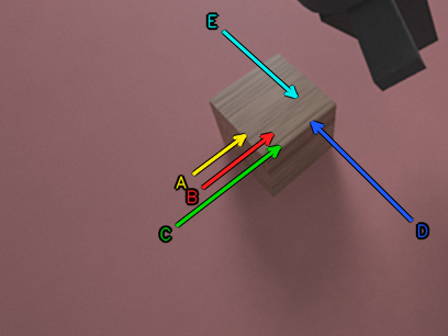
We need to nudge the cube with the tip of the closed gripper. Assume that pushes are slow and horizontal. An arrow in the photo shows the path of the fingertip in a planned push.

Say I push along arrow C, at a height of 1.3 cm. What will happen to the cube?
It slides, and turns counterclockwise by about 30° (seen from above).
